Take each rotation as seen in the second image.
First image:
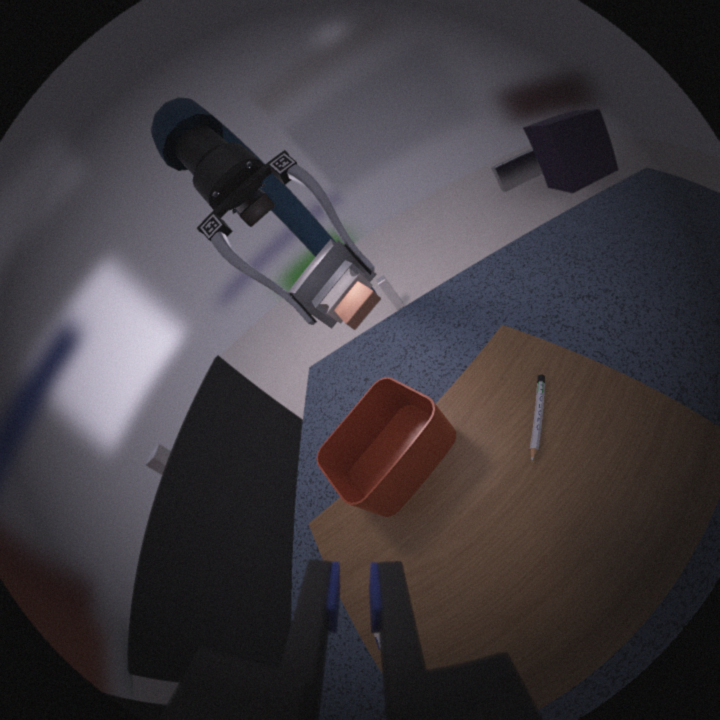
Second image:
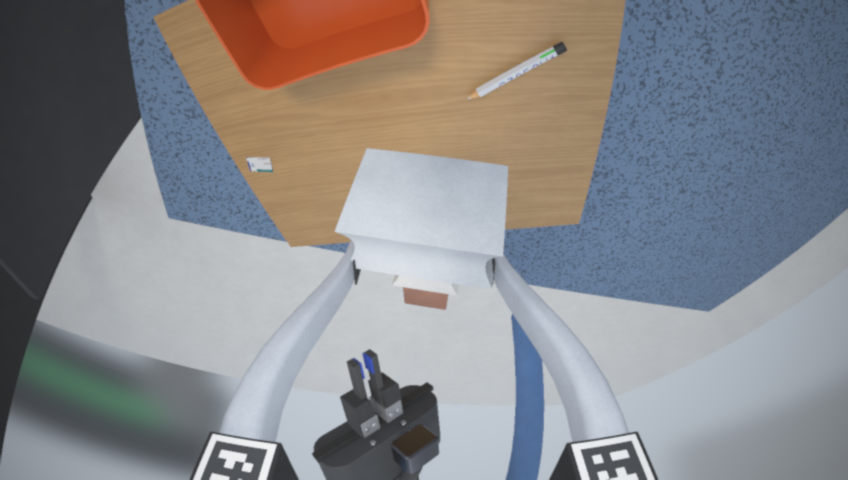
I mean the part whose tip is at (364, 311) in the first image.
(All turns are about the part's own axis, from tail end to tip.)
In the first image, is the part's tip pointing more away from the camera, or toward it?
toward
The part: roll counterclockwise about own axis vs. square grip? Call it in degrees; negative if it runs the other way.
-10
